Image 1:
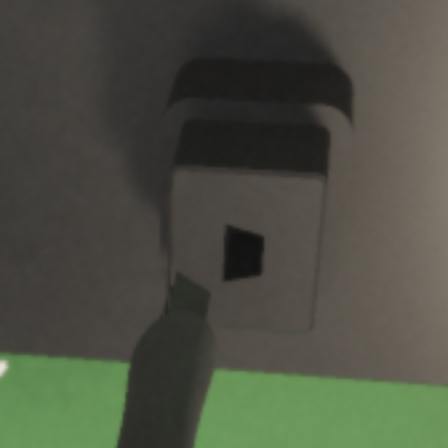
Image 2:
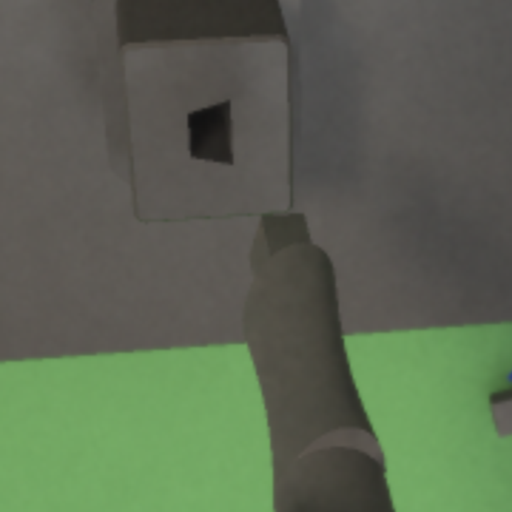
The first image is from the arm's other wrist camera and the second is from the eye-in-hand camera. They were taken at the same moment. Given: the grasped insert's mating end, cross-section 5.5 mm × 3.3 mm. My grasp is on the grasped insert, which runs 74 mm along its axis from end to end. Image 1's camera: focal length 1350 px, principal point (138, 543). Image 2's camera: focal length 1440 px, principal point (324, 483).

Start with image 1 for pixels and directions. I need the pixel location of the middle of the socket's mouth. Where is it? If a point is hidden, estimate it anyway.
(243, 254)

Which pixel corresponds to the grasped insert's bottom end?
(185, 303)

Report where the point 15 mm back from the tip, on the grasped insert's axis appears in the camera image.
(164, 404)

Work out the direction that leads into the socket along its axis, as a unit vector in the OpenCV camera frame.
[0.14, -0.64, 0.76]

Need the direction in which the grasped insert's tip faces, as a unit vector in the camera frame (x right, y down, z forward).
[0.13, -0.65, 0.75]

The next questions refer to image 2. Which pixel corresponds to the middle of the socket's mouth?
(210, 134)

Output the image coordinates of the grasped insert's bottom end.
(274, 238)

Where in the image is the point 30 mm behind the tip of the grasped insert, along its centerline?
(325, 476)

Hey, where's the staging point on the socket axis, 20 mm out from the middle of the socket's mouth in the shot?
(230, 256)

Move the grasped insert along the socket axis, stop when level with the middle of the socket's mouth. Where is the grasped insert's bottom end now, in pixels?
(257, 157)

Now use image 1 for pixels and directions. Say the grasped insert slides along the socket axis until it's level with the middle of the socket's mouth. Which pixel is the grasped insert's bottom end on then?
(202, 228)

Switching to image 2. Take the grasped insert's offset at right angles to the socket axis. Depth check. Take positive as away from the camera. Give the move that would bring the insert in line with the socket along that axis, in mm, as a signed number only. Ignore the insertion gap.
-2.9

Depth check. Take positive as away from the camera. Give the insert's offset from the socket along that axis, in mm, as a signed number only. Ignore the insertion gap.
+2.9

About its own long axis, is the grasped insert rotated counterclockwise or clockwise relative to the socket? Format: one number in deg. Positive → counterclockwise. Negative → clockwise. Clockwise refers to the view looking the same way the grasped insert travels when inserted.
-17

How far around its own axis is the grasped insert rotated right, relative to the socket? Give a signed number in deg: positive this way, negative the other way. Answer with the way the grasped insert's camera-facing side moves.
17

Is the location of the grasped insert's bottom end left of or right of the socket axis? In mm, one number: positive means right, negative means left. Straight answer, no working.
3.5

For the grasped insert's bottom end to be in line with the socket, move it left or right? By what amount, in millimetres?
Left, 3.5 mm

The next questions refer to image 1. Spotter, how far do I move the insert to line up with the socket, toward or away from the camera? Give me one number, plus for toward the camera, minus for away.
-1.9 mm

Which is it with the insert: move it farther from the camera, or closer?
Move it farther from the camera, 1.9 mm.

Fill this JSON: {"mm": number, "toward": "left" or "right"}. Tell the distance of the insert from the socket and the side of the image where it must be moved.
{"mm": 4.2, "toward": "right"}
